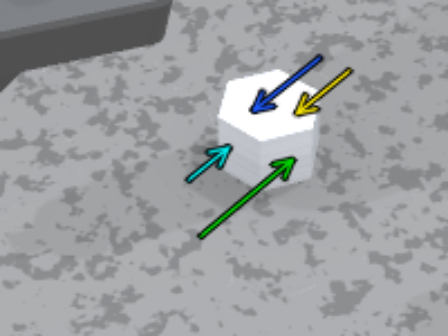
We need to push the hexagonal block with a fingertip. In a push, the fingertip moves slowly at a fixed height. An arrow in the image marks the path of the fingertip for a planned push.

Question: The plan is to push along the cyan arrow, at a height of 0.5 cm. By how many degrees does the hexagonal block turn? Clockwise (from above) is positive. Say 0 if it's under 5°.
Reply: 29
